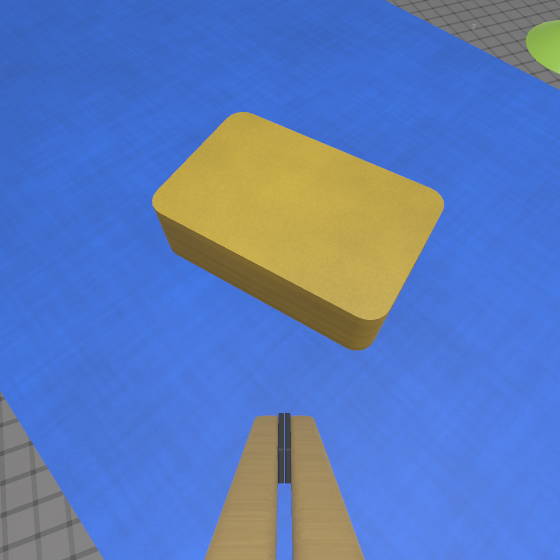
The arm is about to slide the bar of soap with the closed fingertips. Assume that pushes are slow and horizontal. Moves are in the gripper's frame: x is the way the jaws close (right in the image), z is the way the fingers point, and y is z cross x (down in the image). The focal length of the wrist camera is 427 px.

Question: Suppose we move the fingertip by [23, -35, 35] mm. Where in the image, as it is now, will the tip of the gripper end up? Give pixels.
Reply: [354, 273]

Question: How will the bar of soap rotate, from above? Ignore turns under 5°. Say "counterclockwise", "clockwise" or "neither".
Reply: counterclockwise

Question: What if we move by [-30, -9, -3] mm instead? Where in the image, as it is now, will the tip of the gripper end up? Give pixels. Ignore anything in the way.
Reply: [168, 407]

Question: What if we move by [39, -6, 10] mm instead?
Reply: [415, 389]

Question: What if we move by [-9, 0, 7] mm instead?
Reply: [253, 414]
